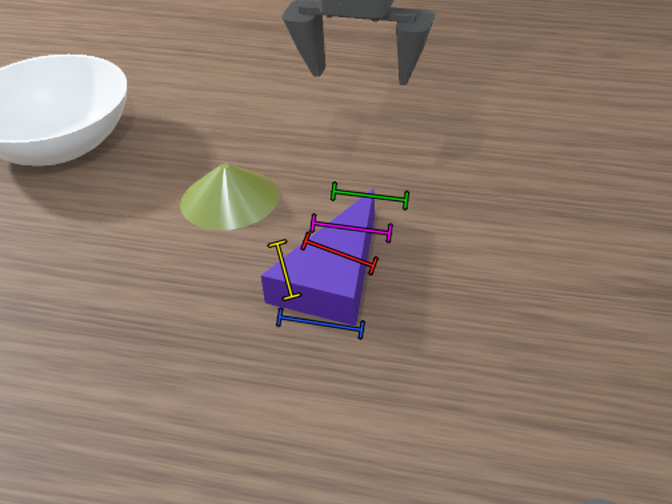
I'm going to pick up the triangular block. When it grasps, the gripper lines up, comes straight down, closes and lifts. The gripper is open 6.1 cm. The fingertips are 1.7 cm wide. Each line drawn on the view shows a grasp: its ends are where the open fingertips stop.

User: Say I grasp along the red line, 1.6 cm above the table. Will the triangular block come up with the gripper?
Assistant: Yes
